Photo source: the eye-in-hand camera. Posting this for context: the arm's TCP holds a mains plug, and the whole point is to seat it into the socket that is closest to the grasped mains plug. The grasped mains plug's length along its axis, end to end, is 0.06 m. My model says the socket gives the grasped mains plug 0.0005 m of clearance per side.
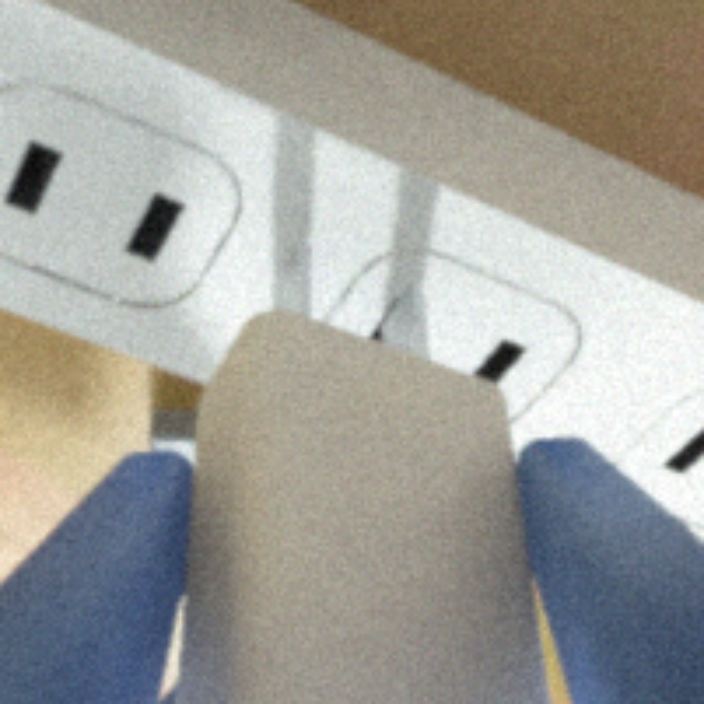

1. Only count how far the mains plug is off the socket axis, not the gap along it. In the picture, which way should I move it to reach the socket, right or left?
right

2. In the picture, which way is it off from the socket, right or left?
left

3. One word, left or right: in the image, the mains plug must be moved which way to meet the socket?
right

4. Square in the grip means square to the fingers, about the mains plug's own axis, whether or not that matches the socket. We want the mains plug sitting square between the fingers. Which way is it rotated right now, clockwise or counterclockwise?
Right now it's rotated clockwise, by 28°.

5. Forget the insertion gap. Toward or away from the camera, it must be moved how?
Away from the camera
